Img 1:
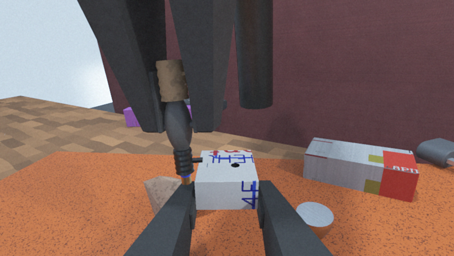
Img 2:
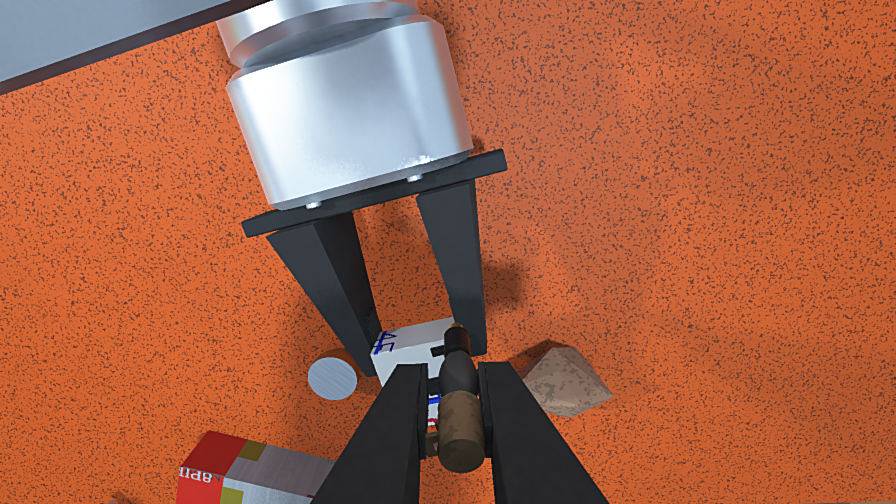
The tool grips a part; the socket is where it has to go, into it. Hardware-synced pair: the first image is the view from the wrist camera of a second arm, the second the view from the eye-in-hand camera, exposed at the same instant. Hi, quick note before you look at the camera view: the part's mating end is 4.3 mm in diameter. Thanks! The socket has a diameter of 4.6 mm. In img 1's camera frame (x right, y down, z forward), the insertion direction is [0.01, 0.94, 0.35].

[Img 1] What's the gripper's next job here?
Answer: Swing the part's tail end 4° right and 5° toward the camera, pivoting on its leading end. Shift the part 2.34 cm right and 1.83 cm away from the camera. Then push it straight in.
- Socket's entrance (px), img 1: x=235, y=165
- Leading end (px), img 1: x=186, y=182
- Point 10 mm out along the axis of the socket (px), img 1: x=235, y=147
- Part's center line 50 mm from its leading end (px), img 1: x=170, y=64
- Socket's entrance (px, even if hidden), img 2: x=410, y=385
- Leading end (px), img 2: x=456, y=327
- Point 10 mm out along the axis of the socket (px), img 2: x=405, y=403
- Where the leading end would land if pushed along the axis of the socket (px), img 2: x=456, y=323
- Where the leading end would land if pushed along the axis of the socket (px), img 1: x=187, y=188
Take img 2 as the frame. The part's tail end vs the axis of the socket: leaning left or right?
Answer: Right
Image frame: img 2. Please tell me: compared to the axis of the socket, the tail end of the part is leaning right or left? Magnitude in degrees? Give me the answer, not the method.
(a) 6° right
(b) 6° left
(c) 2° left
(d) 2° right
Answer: a
